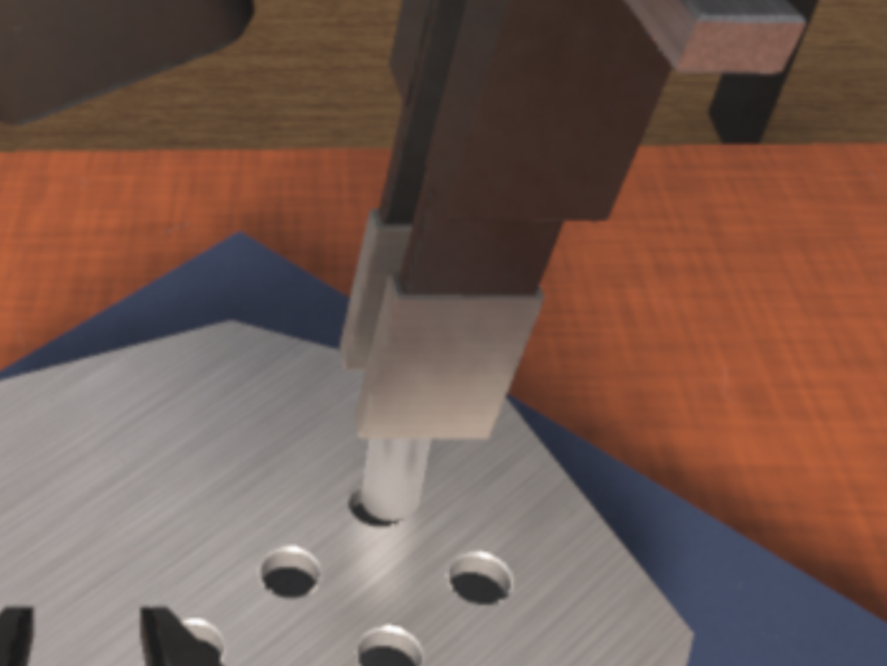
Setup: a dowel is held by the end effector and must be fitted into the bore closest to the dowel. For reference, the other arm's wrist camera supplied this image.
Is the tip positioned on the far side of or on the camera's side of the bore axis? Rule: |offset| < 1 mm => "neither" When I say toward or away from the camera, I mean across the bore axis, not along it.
Far side

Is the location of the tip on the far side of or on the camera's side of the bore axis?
Far side

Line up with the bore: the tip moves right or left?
Left

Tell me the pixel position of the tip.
[389, 498]

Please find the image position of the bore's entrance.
[378, 504]

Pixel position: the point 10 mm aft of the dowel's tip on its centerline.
[394, 470]

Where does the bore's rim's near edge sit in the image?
[375, 525]

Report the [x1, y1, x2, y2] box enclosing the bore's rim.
[349, 482, 407, 526]

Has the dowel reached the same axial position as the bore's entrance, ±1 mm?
Yes

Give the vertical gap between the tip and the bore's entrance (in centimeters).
0.0

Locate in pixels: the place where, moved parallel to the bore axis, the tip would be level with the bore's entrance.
[389, 499]

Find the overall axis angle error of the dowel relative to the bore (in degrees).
0.0
